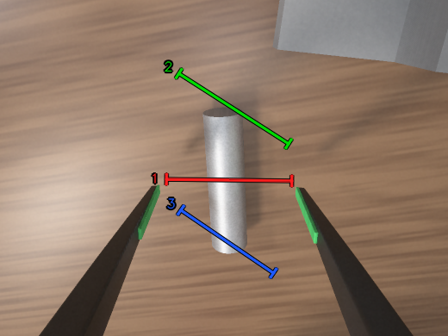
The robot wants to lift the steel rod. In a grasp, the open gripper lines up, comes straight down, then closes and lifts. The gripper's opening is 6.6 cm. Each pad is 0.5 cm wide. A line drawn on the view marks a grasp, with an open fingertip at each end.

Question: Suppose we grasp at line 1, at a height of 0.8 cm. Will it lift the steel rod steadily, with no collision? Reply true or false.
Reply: true
